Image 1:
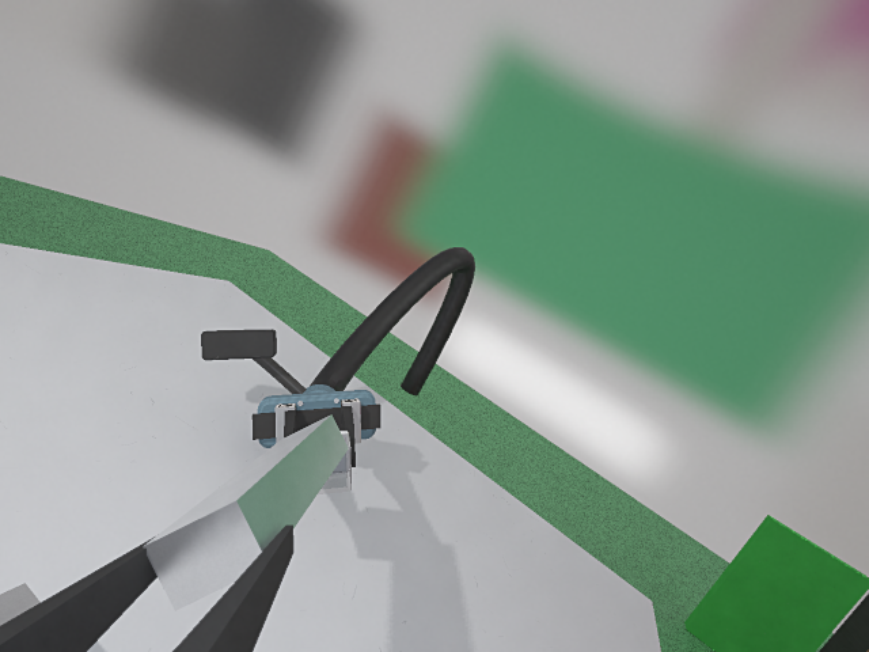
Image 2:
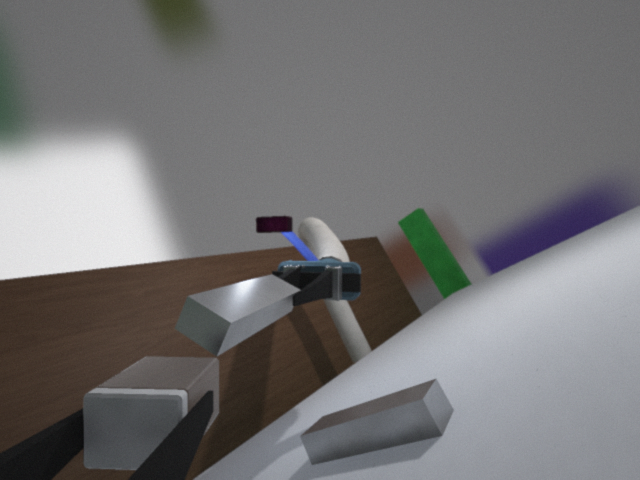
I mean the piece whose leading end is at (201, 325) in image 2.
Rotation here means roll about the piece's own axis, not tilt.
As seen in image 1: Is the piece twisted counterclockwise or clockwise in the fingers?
Counterclockwise
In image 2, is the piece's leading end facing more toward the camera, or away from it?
Toward
